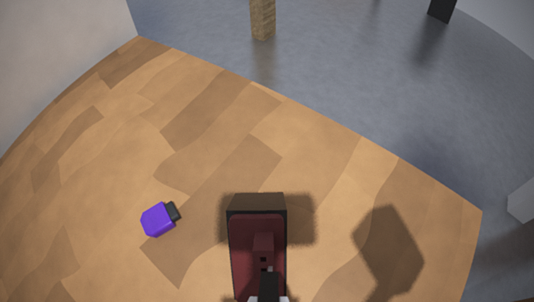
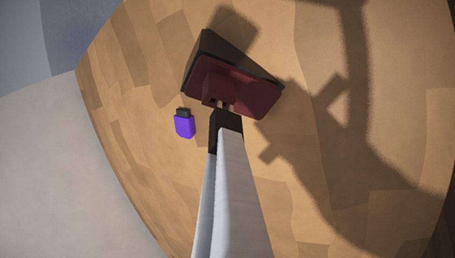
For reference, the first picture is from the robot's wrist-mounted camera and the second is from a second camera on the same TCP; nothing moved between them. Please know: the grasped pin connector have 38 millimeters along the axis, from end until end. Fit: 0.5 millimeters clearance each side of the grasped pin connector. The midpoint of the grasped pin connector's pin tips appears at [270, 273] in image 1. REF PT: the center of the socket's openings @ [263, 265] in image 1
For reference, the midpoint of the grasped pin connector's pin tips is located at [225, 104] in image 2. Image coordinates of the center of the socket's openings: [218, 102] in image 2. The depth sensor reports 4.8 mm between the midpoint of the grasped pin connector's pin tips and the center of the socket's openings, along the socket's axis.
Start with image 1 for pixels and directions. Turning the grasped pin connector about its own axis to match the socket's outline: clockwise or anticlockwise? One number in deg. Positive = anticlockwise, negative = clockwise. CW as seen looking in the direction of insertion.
0.0
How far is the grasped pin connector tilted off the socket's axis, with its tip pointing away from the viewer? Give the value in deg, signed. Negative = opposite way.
+1.1
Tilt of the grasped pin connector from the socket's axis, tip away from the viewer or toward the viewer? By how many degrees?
1.1° away
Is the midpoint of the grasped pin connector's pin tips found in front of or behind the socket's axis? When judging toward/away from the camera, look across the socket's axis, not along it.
Behind
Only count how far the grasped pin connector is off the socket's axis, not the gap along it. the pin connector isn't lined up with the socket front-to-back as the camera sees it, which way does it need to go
forward, toward the camera
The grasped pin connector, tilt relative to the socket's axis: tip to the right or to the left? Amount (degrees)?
1.5° right
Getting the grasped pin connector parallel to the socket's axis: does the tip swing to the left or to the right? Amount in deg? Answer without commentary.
1.5° left
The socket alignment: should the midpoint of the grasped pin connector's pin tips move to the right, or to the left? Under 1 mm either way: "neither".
Left
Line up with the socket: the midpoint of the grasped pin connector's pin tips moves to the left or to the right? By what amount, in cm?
0.4 cm left
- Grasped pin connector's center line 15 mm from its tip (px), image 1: [269, 289]
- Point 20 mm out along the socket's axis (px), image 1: [262, 285]
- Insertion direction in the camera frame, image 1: [0.01, -0.09, 1.00]
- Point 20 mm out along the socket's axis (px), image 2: [219, 123]
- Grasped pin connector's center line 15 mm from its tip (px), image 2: [225, 120]
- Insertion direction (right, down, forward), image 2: [-0.05, -0.72, 0.69]
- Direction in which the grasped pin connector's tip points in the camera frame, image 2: [-0.02, -0.73, 0.68]
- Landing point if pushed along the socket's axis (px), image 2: [224, 99]
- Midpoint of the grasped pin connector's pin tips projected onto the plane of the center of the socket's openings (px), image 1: [270, 269]
